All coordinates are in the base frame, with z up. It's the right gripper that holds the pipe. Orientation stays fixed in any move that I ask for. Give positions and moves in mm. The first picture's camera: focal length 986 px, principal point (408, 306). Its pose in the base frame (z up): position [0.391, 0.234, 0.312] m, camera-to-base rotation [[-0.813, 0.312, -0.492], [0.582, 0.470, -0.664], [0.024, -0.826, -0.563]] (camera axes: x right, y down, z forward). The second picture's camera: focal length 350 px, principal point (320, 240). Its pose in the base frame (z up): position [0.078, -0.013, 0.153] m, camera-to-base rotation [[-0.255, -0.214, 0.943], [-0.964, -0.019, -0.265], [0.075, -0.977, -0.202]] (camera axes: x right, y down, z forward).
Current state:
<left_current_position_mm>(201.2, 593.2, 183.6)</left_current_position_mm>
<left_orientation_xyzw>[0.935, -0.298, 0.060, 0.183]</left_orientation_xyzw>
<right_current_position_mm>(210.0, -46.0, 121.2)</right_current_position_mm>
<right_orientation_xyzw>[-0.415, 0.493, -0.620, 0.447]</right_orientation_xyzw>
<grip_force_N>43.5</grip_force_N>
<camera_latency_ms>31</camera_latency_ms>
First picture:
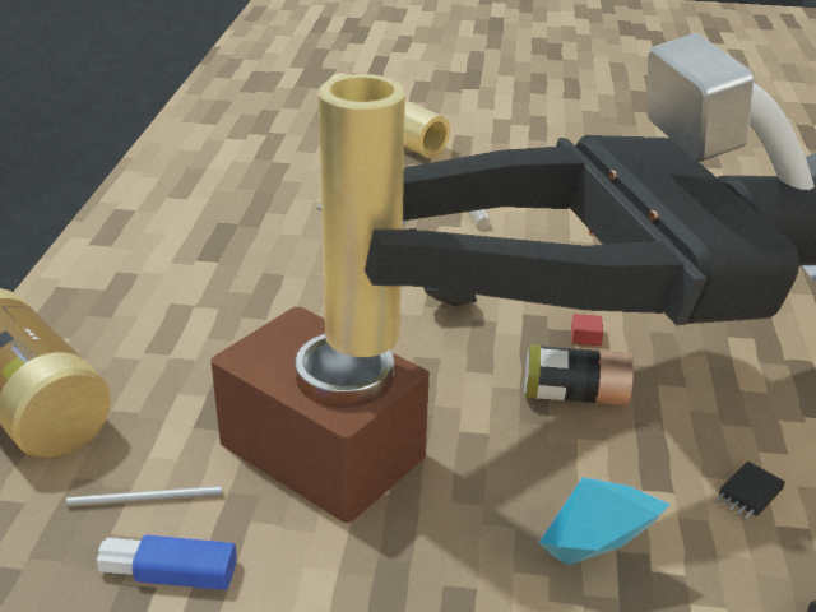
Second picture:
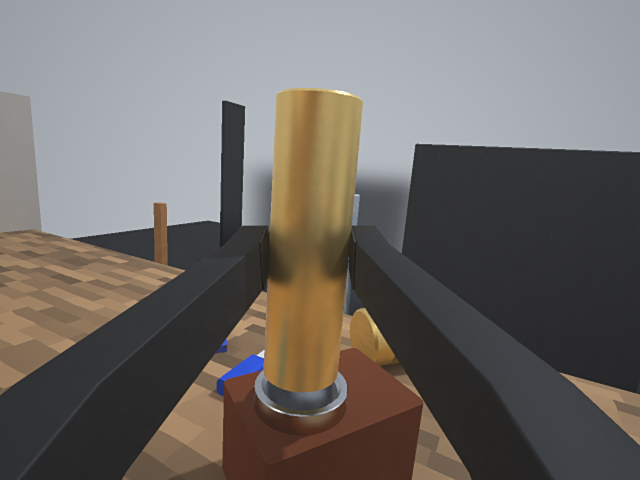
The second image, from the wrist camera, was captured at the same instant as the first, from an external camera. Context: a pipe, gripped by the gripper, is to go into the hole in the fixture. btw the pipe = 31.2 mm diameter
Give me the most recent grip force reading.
43.5 N
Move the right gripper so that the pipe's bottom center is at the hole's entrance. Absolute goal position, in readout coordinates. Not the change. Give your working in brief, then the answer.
Now at (210.0, -46.0, 121.2)
Move by (7.3, -2.7, -11.9)
x: 210.0 + 7.3 = 217.3
y: -46.0 - 2.7 = -48.7
z: 121.2 - 11.9 = 109.3
Answer: (217.3, -48.7, 109.3)
